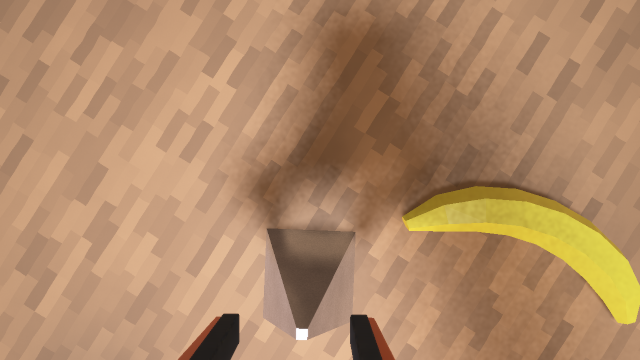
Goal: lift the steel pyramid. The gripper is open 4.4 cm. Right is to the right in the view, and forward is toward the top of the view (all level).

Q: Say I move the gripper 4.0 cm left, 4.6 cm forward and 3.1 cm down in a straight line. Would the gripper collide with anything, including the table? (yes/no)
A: no
